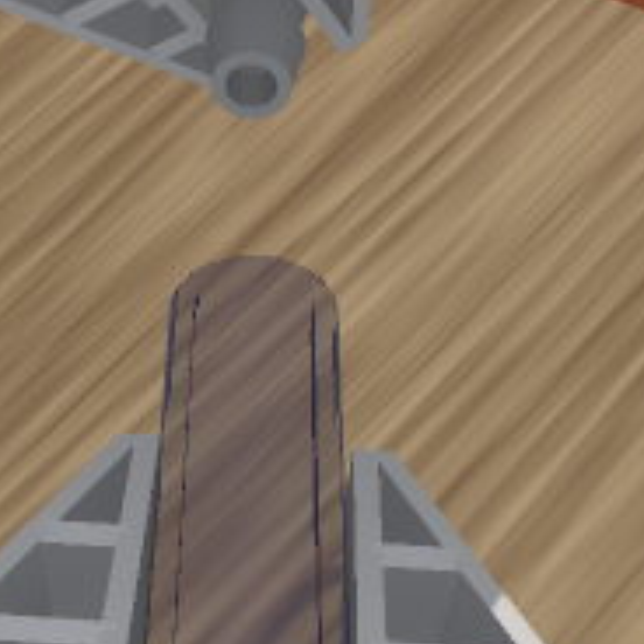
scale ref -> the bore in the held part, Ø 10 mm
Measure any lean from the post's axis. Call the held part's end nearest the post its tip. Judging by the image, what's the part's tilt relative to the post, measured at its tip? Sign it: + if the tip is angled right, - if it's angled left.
-2°
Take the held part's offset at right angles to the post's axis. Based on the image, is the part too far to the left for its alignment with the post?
No
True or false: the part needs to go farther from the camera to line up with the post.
False
